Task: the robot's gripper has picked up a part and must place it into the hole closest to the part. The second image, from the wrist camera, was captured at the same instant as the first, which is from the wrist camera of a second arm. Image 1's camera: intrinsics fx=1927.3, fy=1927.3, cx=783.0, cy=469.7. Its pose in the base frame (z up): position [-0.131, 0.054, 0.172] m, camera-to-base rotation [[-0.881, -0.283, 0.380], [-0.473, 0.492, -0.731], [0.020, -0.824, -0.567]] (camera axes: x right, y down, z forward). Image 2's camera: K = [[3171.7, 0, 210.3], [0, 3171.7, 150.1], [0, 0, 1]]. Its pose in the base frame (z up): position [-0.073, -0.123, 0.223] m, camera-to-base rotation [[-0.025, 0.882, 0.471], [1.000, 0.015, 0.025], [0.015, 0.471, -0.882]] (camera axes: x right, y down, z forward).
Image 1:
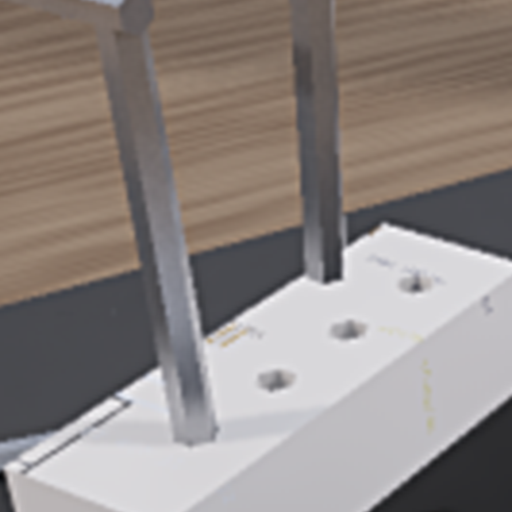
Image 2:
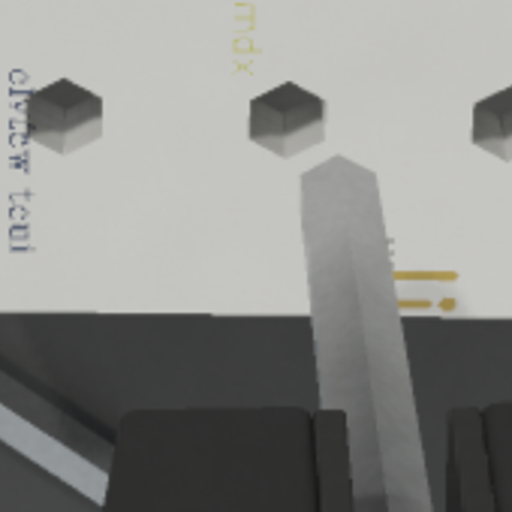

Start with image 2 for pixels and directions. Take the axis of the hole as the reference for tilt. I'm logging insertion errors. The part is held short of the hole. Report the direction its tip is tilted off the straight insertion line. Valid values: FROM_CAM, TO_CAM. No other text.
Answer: FROM_CAM
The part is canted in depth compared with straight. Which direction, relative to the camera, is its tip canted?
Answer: Away from the camera
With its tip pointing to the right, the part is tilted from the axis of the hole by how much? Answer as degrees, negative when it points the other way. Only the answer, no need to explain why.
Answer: -1
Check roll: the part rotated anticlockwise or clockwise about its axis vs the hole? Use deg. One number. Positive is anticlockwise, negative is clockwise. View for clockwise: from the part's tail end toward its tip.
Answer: +2
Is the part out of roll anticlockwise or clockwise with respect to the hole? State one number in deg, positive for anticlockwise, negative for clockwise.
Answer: +2
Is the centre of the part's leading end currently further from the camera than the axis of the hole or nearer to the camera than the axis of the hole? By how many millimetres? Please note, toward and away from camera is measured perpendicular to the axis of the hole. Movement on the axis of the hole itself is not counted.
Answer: 0 mm
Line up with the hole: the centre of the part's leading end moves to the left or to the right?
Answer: left
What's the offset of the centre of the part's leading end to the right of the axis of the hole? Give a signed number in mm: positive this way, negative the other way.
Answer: +3
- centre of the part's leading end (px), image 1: [326, 275]
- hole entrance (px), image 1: [348, 330]
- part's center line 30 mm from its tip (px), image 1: [314, 58]
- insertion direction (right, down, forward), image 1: [-0.02, 0.82, 0.57]
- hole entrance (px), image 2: [287, 120]
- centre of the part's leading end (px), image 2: [337, 191]
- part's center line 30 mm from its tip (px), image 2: [369, 420]
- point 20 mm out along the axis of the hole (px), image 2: [300, 278]
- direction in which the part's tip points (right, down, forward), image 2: [-0.02, -0.39, 0.92]
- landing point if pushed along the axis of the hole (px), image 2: [330, 121]
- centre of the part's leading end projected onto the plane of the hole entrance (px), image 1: [334, 339]
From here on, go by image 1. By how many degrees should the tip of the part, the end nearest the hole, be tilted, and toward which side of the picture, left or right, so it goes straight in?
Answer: 4° to the right
